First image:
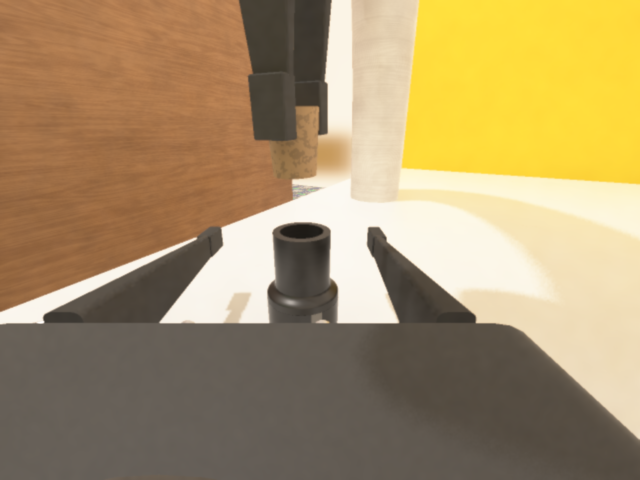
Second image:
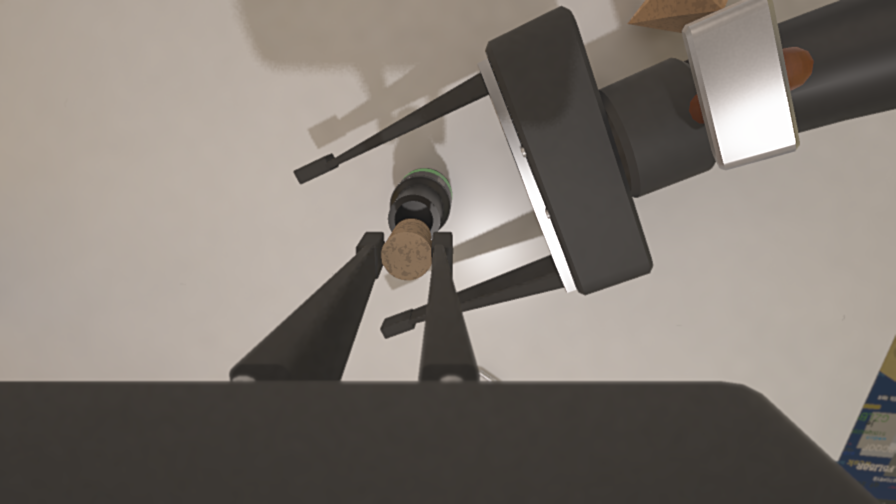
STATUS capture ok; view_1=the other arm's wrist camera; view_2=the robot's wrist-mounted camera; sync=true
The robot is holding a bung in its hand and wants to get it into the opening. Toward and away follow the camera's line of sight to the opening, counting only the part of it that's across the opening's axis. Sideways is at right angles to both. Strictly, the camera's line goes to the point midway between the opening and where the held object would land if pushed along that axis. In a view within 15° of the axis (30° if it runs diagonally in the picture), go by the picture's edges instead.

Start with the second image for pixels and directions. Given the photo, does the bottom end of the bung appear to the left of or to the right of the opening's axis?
Right

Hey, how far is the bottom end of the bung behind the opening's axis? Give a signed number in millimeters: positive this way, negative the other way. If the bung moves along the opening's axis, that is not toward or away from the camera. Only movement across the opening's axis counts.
+1

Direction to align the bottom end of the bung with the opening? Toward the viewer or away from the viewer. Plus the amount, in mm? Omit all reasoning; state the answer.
Toward, 1 mm
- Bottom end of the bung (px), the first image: (295, 175)
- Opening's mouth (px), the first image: (301, 230)
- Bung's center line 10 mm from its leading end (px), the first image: (294, 150)
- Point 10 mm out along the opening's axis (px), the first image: (301, 209)
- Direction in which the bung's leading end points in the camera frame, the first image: [0.01, 0.91, 0.41]
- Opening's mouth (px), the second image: (413, 220)
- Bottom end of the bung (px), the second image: (411, 237)
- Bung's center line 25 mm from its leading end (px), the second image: (407, 256)
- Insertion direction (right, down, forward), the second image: [0.04, -0.32, 0.95]
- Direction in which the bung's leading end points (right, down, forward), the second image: [0.00, -0.32, 0.95]
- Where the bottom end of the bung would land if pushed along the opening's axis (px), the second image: (417, 223)
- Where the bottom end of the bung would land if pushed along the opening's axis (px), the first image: (296, 231)
